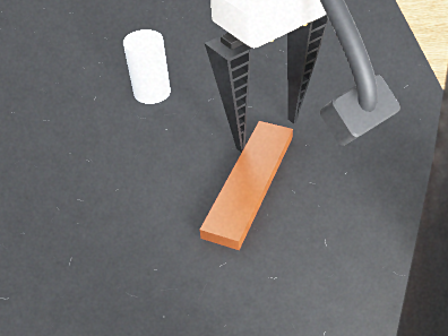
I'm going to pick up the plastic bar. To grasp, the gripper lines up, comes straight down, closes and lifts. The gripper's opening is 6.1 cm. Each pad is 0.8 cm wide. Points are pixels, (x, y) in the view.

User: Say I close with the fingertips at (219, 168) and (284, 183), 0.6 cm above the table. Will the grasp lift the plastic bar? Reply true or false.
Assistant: true
